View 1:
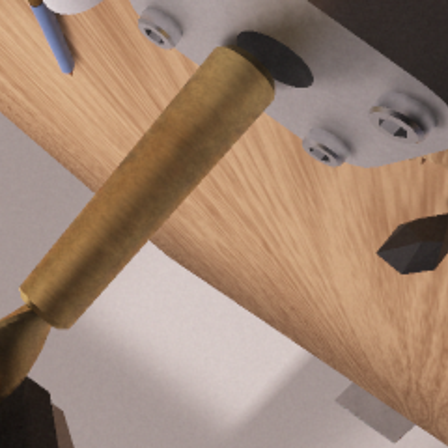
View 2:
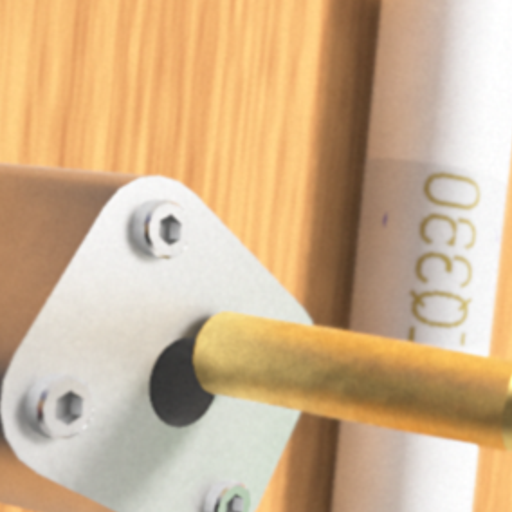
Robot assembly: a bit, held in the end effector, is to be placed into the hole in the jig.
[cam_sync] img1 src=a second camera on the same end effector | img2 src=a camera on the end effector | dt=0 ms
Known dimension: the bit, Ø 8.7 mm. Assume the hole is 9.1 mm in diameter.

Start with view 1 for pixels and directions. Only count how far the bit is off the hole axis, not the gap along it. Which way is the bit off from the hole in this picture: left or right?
left

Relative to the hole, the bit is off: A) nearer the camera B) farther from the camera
B

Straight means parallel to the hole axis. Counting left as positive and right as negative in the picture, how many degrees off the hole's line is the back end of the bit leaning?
4.8°

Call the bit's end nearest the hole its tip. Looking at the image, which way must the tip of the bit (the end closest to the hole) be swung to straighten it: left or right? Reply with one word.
left
